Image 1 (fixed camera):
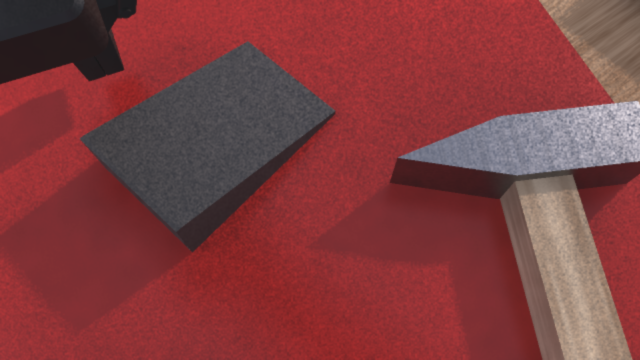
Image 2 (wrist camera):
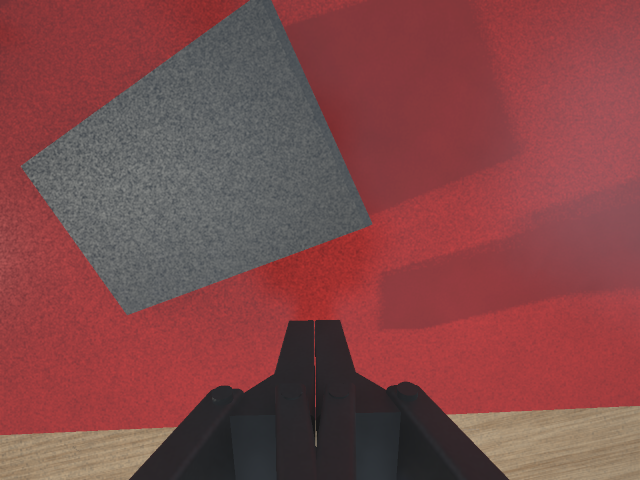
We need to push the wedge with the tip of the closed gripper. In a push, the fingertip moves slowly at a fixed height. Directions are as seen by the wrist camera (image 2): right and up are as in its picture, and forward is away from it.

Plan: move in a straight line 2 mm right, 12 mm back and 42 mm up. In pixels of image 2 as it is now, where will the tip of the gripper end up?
(319, 219)

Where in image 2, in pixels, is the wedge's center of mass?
(222, 171)

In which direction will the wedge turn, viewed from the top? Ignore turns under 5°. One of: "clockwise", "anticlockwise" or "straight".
anticlockwise
